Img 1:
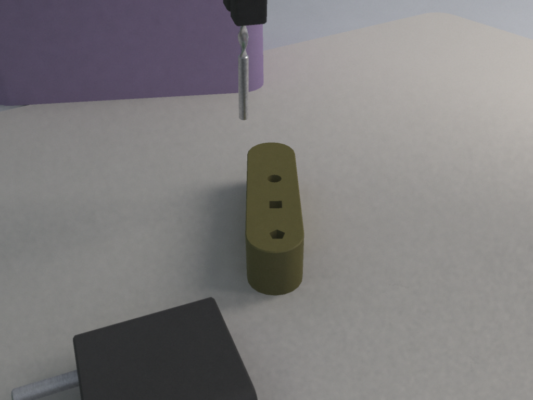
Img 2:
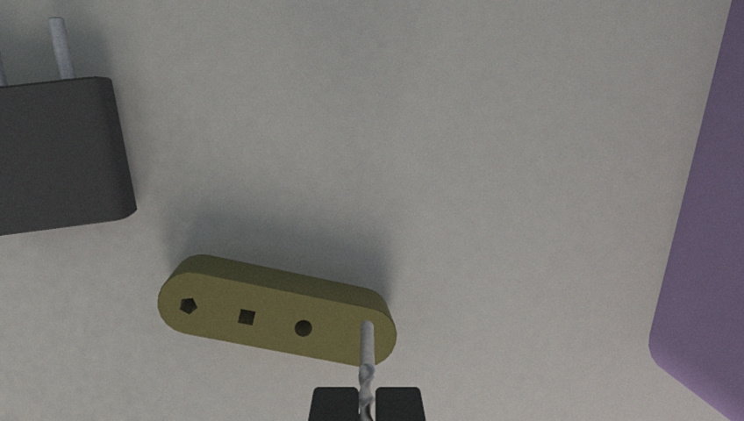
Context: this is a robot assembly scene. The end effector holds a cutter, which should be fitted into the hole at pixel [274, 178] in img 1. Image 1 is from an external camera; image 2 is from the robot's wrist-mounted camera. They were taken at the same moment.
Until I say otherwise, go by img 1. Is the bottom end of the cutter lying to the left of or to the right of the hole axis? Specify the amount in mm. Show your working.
Leading end at (243, 118), hole at (274, 178)
Gap along the axis ≈ 18.3 mm
Pushed straight in, it lands at (245, 159)
Its miss has a component of 28.7 px left
Scale that way ≈ 2.53 px/mm
Offset = 28.7 / 2.53 = 11.3 mm
Final answer: 11.3 mm left
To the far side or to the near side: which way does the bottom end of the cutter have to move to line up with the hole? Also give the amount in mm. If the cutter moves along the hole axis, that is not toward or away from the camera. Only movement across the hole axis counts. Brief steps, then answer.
Img 1: leading end at (243, 118), hole at (274, 178)
Img 2: leading end at (366, 326), hole at (303, 328)
Let g be the gap along the axis, d the offset away from img 1's camera, and s the offset to the right in img 1
s ≈ -11.3 mm
In img 1 it looks 23.4 mm out along the axis: 0.84 g + 0.54 d + 0.02 s = 23.4
In img 2 it looks 17.2 mm across the axis (right is positive): 0.98 d - 0.21 s = 17.2
Solving: g = 18.4 mm, d = 15.1 mm
Final answer: 15.1 mm to the near side
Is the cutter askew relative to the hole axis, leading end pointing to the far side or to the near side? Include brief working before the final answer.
If it were straight, the cutter would be seen about 64° from end-on
It's seen about 58° from end-on
Its rear end leans 64 - 58 = 6° to the near side, so its leading end points to the far side
Final answer: far side
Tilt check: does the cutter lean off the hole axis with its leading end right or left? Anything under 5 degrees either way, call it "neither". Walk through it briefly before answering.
Leading end at (243, 118)
30 mm back along its center line: (243, 45)
If it were straight, that would be at (240, 41)
The difference has a component of 2.4 px right
At about 2.82 px/mm, that's 2.4 / 2.82 = 0.9 mm
Its rear end leans asin(0.9 / 30) = 2° that way, so its leading end points left
Final answer: neither
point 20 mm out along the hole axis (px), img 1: (274, 132)
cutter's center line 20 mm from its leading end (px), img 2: (366, 359)
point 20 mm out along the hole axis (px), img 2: (302, 357)
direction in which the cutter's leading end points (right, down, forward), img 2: [0.00, -0.19, 0.98]
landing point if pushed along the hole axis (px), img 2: (360, 303)
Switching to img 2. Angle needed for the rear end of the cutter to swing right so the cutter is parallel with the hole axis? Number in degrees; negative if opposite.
6
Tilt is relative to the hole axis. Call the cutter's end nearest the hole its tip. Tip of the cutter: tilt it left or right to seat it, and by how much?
Left by 6°
